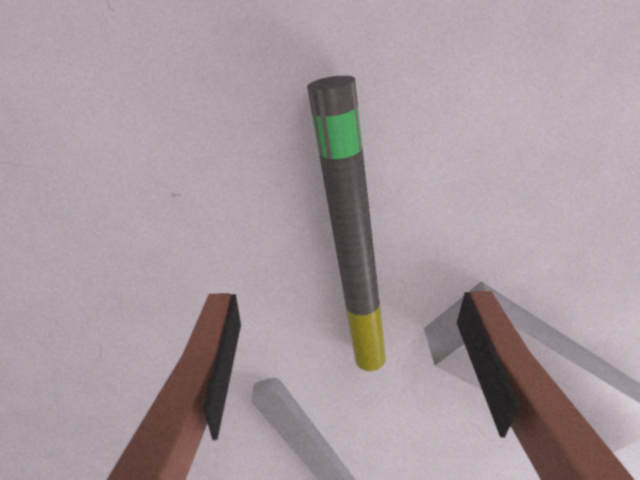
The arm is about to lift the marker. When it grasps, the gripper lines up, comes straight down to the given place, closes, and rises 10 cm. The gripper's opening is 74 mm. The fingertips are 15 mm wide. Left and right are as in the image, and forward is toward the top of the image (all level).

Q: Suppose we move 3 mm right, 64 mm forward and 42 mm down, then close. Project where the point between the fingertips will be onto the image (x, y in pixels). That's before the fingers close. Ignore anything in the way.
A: (357, 76)

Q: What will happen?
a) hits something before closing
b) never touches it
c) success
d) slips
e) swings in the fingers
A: c

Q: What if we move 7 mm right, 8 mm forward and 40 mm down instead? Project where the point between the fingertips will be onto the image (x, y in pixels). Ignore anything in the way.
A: (360, 224)

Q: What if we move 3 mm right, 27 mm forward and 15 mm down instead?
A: (360, 217)
